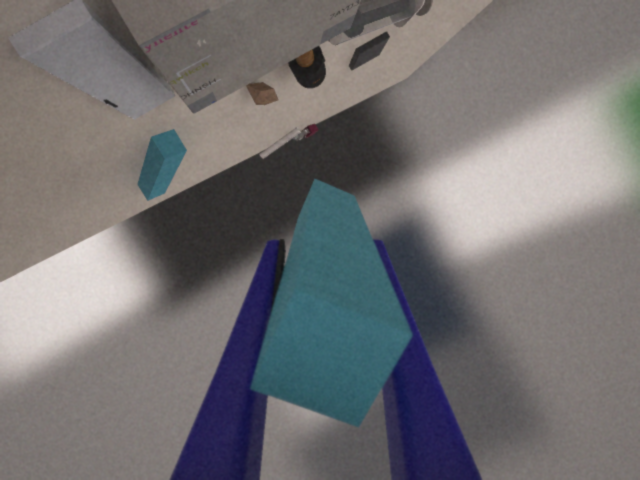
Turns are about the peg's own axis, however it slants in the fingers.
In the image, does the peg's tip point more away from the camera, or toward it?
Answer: Away
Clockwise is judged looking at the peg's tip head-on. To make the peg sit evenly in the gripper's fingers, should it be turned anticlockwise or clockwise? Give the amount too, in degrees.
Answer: 24 deg clockwise
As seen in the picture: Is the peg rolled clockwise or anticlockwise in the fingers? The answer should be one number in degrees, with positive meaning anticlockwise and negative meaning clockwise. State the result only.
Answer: -24
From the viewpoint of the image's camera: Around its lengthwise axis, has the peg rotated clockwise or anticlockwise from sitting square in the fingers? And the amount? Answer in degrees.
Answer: 24 deg clockwise
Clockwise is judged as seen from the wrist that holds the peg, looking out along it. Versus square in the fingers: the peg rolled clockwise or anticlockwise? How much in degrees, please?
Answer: 24 deg clockwise
